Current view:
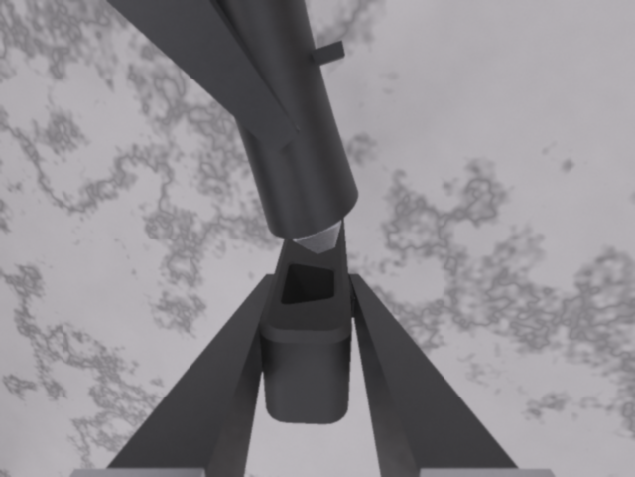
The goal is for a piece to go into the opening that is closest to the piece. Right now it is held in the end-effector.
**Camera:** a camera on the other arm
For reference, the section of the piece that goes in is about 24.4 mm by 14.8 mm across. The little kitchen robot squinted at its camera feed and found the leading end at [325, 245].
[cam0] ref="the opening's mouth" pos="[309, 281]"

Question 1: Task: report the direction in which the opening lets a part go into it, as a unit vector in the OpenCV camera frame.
[0.01, 0.91, 0.42]
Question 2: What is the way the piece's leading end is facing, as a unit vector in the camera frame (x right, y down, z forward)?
[0.29, 0.88, 0.39]
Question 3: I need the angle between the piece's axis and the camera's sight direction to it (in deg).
66
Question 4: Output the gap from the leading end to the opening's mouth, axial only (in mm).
8.4
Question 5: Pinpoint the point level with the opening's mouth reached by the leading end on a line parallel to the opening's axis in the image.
[325, 268]
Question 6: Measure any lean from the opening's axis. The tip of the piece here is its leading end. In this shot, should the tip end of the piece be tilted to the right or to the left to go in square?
It should be tilted to the left.
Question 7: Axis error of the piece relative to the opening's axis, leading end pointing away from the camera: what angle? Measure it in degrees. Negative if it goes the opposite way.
-1
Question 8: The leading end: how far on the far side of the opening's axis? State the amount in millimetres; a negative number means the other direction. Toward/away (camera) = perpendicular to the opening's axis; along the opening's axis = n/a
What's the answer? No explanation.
8.5
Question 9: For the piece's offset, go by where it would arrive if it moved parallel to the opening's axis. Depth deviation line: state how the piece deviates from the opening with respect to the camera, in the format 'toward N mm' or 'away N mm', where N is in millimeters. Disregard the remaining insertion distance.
away 8.5 mm
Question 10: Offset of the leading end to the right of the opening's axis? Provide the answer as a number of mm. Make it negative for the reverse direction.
5.3
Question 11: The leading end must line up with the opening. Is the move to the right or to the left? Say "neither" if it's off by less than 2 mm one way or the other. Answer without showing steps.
left
